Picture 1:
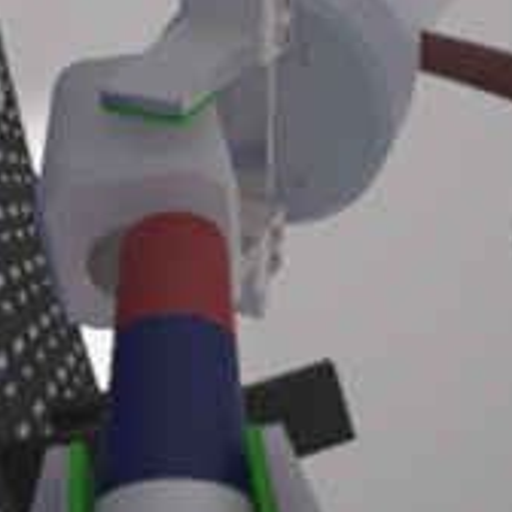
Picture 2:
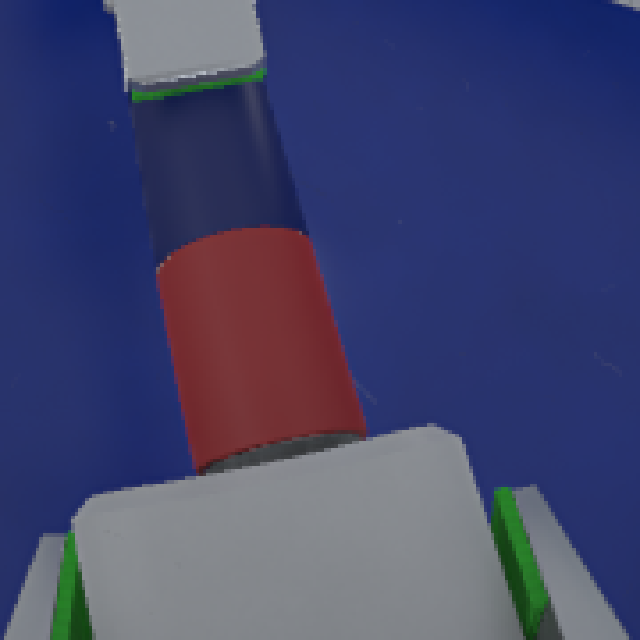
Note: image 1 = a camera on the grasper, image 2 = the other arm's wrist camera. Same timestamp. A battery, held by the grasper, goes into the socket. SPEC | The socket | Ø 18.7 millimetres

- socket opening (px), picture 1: (138, 269)
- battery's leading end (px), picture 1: (174, 250)
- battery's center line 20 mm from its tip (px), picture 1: (174, 336)
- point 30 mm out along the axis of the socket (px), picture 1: (146, 403)
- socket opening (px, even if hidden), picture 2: (244, 482)
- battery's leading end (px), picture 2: (283, 458)
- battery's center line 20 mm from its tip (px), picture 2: (241, 291)
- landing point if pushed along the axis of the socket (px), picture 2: (286, 468)
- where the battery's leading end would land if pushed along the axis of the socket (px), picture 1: (173, 246)
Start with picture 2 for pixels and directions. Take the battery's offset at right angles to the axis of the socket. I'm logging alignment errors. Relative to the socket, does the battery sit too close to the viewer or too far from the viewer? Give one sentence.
It sits too close to the viewer.
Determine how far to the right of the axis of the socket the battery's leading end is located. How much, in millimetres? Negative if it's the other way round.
4.6
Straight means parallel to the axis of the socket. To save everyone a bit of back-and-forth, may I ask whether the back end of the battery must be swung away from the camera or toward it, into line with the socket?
Toward
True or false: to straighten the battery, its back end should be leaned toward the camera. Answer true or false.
true
